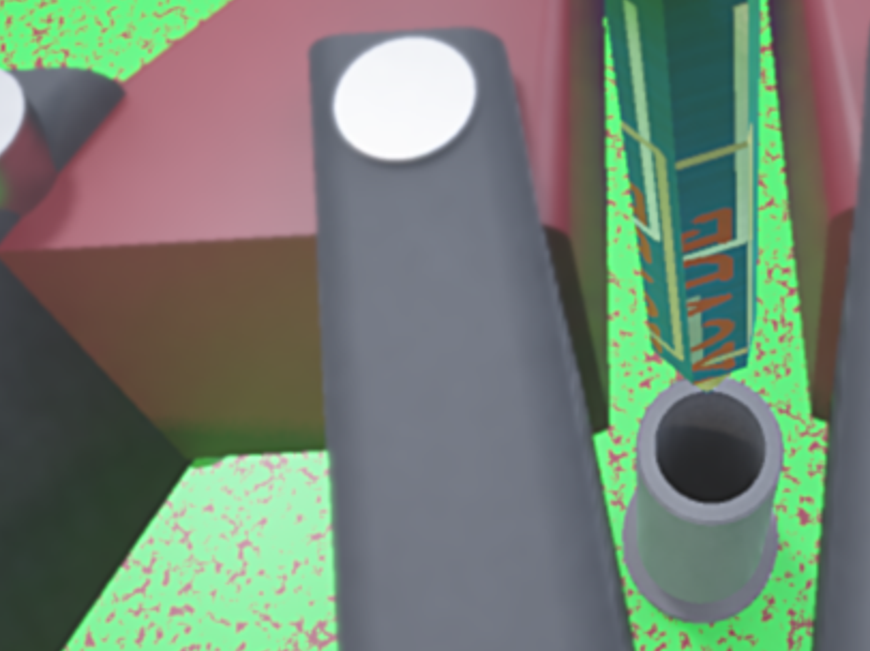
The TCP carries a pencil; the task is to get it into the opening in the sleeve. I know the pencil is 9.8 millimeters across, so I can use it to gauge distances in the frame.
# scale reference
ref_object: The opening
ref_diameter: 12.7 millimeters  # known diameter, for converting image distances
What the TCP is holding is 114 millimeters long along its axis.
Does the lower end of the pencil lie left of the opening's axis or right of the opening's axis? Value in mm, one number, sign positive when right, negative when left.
-0.8
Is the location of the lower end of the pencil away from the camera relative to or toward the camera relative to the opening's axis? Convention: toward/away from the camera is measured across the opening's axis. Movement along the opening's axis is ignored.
toward
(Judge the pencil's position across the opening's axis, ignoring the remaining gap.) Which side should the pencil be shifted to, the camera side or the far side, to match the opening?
The far side, 4.5 mm.
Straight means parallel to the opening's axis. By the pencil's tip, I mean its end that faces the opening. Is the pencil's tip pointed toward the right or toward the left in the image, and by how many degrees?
Toward the right, 3°
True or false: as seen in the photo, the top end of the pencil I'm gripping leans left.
True
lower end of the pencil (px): [707, 388]
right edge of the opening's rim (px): [765, 453]
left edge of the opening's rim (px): [654, 439]
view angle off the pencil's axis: 21 deg
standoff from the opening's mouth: 30.4 mm
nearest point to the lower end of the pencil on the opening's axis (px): [721, 343]
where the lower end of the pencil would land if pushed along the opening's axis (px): [698, 485]
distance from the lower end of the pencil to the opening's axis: 4.6 mm
